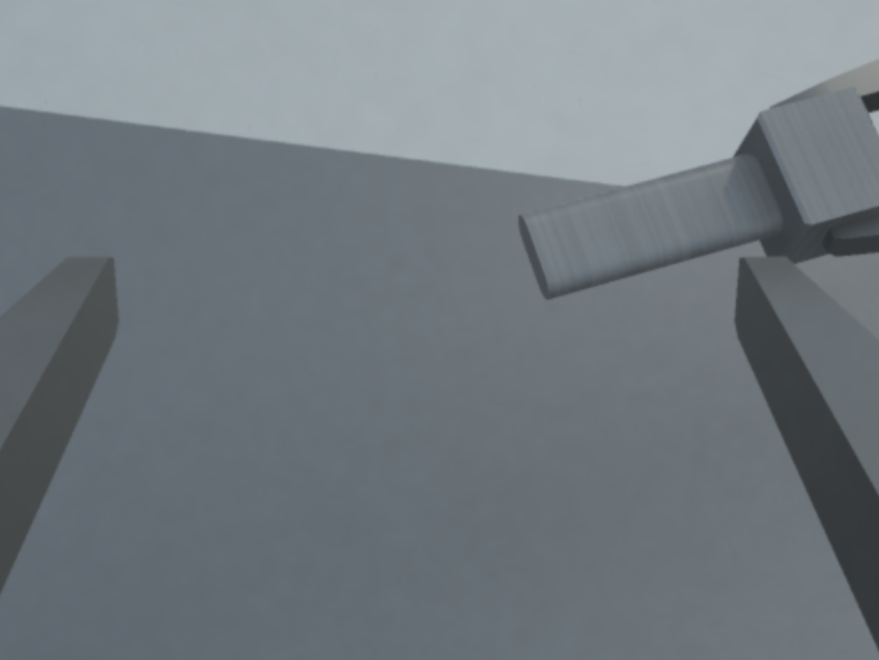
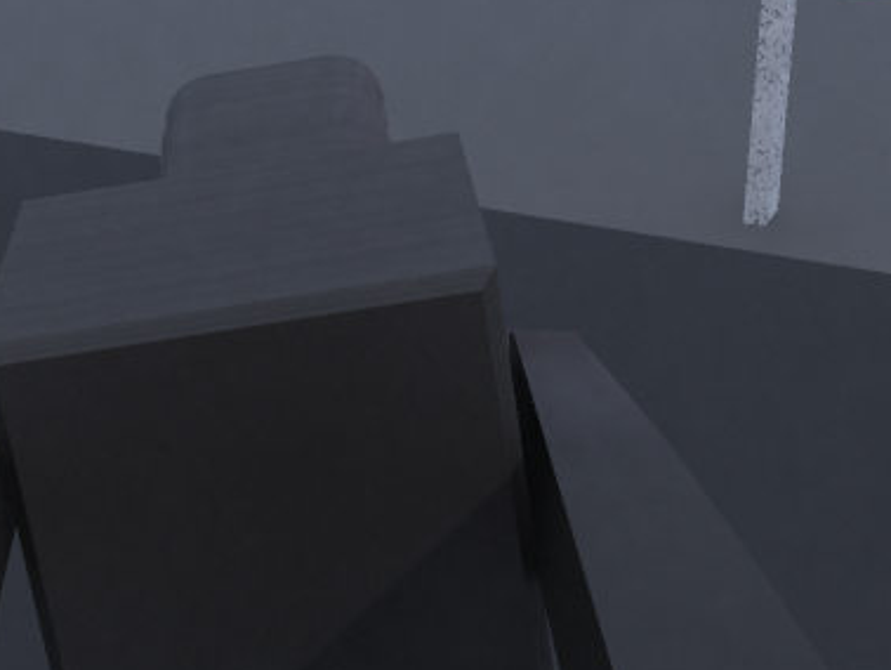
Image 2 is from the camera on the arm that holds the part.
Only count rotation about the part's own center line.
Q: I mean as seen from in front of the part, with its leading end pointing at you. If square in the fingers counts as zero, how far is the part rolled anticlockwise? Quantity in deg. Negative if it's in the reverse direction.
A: -9.6
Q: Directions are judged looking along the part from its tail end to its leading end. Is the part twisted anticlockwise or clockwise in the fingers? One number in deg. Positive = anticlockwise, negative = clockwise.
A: 9.6
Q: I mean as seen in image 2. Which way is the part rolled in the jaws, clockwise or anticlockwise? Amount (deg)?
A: Anticlockwise, 9.6°
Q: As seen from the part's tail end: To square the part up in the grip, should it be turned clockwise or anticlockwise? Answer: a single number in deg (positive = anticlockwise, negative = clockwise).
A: -9.6
